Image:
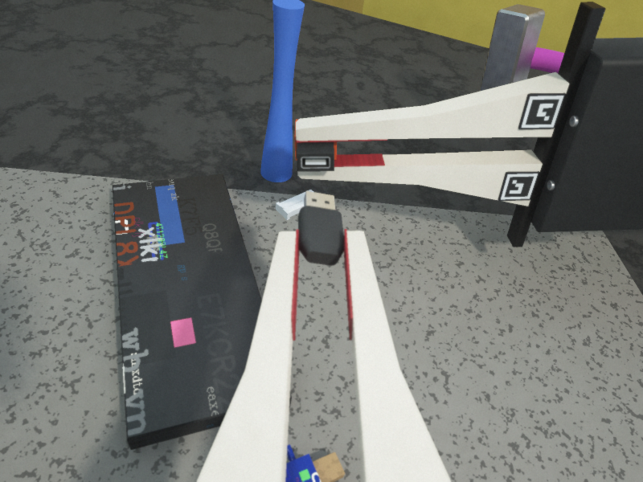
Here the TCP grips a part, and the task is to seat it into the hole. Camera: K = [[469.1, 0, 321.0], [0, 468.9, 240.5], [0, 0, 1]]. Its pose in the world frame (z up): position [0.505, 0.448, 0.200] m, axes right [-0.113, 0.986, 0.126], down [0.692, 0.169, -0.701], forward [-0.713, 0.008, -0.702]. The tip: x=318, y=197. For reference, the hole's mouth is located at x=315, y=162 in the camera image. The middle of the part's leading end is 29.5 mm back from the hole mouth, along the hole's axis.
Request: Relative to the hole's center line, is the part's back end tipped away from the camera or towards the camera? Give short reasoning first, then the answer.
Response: If it were straight, the part would be seen about 34° from end-on
It's seen about 37° from end-on
Its back end leans 37 - 34 = 3° away from the camera, so its tip points towards the camera
So: away

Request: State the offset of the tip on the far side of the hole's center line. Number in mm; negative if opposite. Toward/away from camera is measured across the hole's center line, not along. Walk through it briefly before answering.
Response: Tip at x=318, y=197, hole at x=315, y=162
Gap along the axis ≈ 29.5 mm
Pushed straight in, it lands at x=318, y=161
Its miss has a component of 1.5 px towards the camera
Scale that way ≈ 1.9 px/mm
Offset = 1.5 / 1.9 = 0.8 mm
So: -0.8

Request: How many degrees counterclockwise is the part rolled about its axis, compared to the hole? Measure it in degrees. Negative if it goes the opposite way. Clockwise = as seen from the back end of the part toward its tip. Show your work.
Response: Across its tip, its midline runs from x=304, y=194 to x=332, y=199
Matched to the hole, that would run from x=304, y=197 to x=333, y=196
So it's rolled about 14° clockwise
So: -14

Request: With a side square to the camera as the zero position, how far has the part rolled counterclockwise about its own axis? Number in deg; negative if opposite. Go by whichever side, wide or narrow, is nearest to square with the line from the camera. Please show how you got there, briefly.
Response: Across its tip, its midline runs from x=304, y=194 to x=332, y=199
Square to the camera, that would run from x=304, y=198 to x=333, y=196
So it's rolled about 16° clockwise
So: -16

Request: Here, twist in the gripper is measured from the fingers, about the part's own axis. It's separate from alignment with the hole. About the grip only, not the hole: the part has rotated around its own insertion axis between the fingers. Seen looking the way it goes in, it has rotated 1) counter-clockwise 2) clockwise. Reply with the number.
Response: 2

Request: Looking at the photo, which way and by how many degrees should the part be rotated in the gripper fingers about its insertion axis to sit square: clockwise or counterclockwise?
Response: counterclockwise, 14°

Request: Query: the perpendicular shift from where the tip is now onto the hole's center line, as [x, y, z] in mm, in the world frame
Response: [0.2, -1.4, -0.9]

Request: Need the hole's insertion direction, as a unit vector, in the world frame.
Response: [-0.99, -0.11, -0.09]

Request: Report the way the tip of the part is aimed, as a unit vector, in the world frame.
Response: [-0.99, -0.15, -0.06]
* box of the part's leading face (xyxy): [303, 190, 334, 203]
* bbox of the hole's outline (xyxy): [301, 157, 329, 167]
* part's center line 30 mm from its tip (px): x=321, y=246
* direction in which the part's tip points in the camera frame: [-0.04, -0.67, 0.74]
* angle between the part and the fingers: 3°
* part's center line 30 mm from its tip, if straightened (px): x=318, y=243
